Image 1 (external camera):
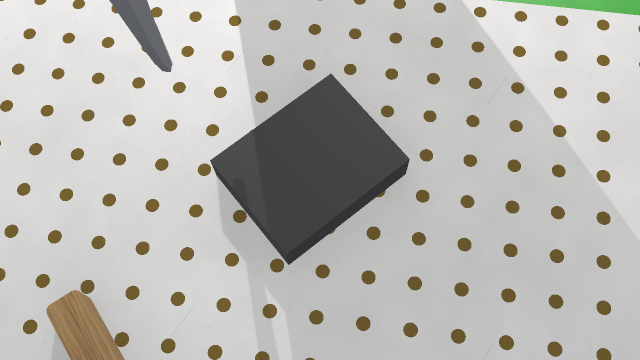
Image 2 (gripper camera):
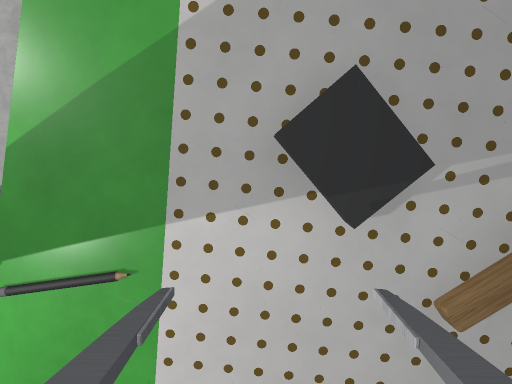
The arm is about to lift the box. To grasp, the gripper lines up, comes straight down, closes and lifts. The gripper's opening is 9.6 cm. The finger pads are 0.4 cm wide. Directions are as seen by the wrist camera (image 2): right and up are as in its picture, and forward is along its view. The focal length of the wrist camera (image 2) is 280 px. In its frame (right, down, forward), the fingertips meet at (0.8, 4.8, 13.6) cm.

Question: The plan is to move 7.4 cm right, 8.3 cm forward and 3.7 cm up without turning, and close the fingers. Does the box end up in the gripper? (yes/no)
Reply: no
